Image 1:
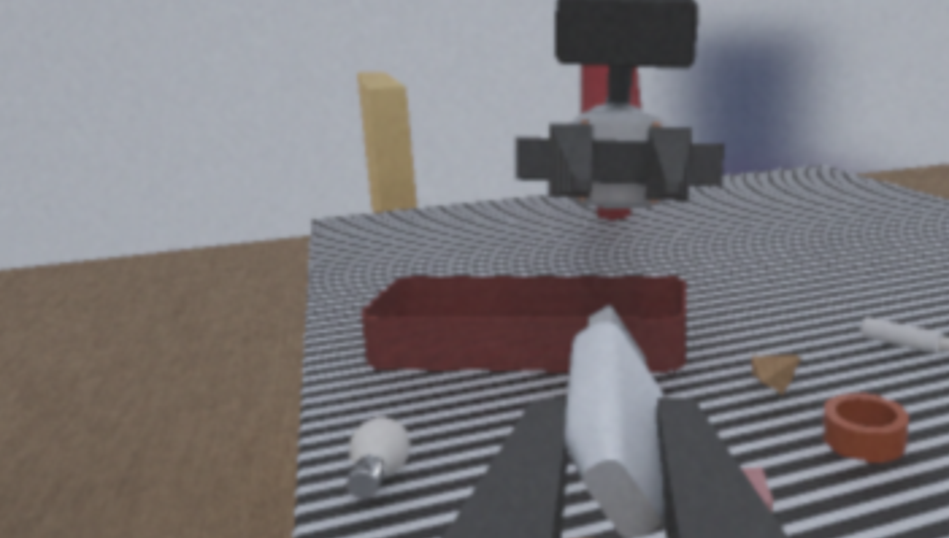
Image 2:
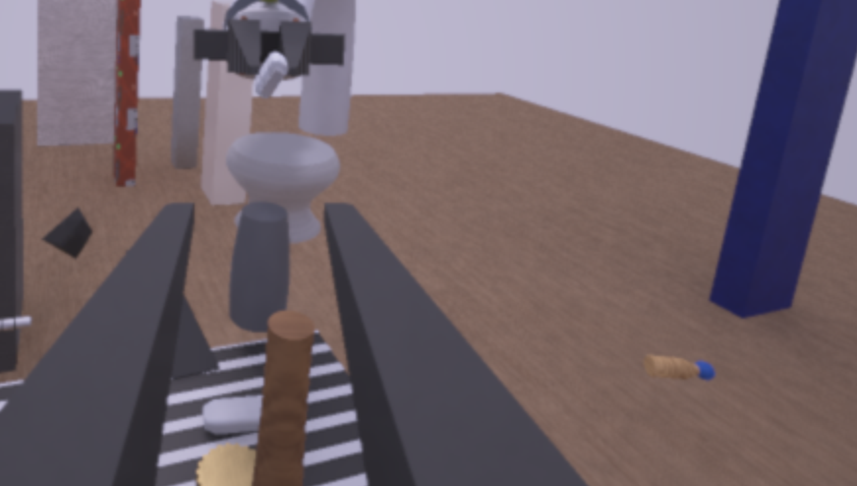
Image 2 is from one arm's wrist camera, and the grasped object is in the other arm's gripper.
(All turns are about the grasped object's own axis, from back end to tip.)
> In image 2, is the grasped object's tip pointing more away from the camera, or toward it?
toward
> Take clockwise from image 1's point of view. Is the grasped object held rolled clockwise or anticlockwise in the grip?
anticlockwise
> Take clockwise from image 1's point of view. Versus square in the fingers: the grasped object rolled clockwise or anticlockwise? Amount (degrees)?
32 degrees anticlockwise
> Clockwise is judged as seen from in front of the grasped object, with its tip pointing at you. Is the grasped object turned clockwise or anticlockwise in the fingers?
clockwise
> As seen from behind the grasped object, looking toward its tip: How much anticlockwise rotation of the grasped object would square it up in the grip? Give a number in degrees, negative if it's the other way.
-32
